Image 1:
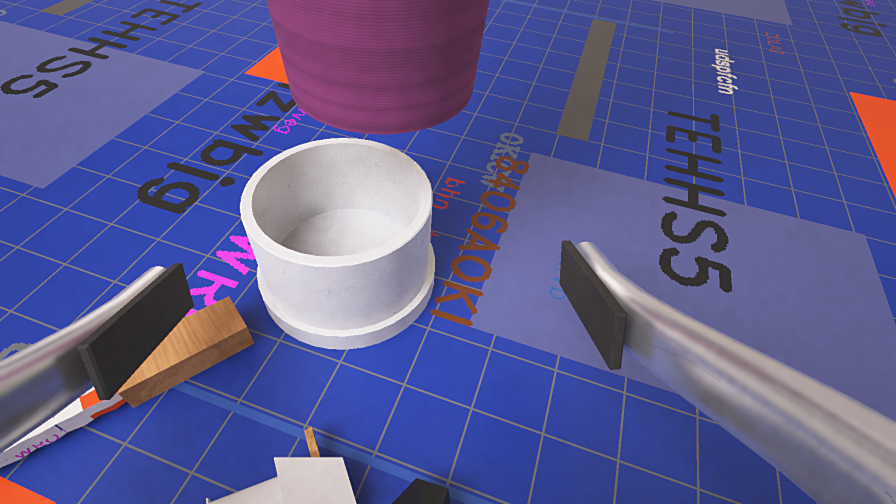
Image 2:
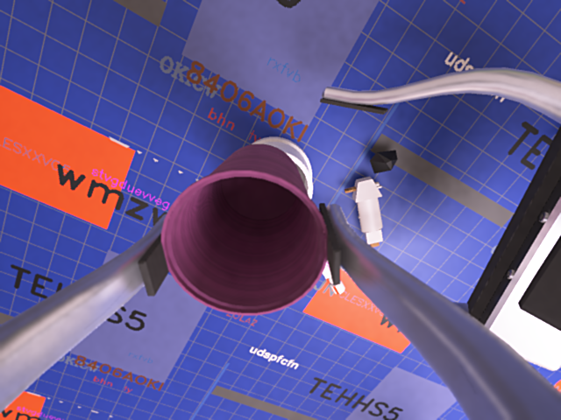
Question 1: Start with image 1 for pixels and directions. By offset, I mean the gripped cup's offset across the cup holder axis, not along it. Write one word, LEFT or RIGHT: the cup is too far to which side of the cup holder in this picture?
RIGHT
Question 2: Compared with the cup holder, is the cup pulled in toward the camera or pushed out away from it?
Pushed out
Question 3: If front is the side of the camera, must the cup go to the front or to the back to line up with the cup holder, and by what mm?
To the front, 5.6 mm.
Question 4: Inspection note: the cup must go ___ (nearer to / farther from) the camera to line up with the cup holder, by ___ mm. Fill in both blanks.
Nearer to, 5.6 mm
